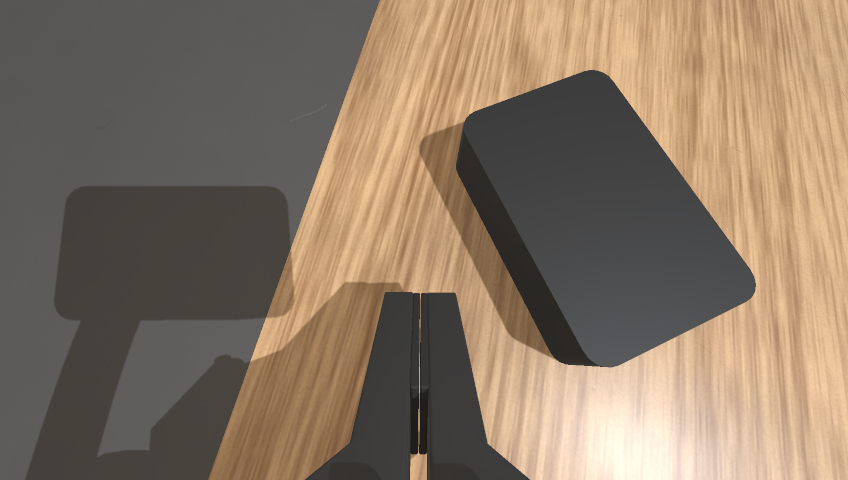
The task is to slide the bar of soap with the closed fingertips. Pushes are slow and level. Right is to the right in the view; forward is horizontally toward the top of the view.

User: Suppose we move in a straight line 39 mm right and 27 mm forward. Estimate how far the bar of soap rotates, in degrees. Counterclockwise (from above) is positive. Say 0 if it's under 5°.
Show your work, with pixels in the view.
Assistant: The push goes from (420, 324) to (555, 230).
In the view, it goes mostly right.
The center of mass is at (581, 213). Projected to the push's height, it's at (592, 204).
The push's line passes through the center of mass.
Pushing right, through the center of mass, slides it with almost no turn.
Answer: 0

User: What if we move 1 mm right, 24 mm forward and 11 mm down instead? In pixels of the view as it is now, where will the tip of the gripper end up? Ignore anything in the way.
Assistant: (424, 248)
